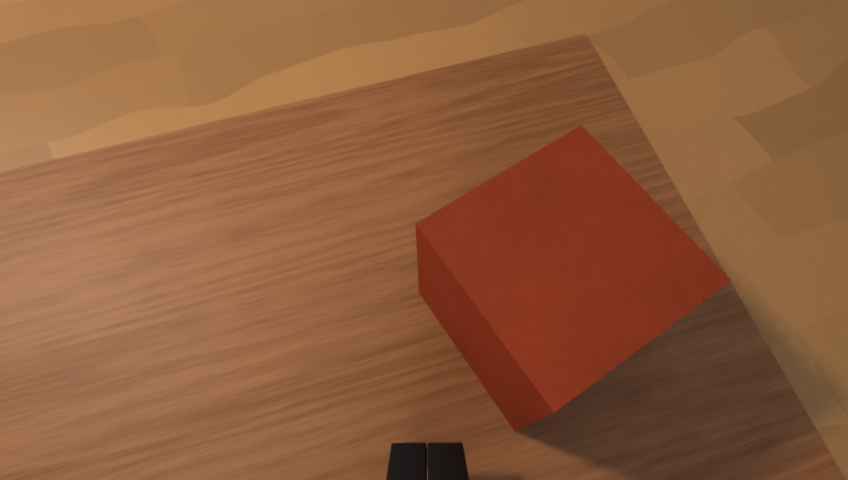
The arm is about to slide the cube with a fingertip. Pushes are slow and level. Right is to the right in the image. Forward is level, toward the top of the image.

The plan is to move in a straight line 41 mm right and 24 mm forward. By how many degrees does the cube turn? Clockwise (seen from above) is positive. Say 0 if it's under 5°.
-38

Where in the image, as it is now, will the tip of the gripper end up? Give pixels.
[576, 376]

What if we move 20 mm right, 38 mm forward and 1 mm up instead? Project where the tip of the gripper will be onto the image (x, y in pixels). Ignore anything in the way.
[499, 324]
